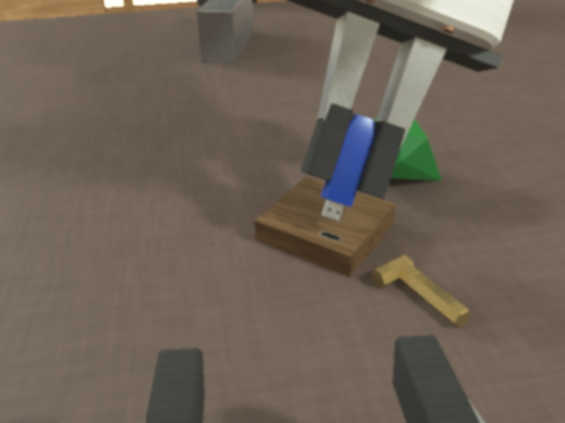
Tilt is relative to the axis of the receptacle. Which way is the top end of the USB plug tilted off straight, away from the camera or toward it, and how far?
Away from the camera, 31 degrees
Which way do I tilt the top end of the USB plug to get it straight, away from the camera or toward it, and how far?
Toward the camera, 31 degrees
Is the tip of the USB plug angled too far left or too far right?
Too far left
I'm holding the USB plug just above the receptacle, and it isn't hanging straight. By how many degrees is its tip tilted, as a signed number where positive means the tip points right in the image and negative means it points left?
-18°
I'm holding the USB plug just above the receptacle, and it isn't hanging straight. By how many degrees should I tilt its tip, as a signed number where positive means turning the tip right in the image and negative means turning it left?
18°
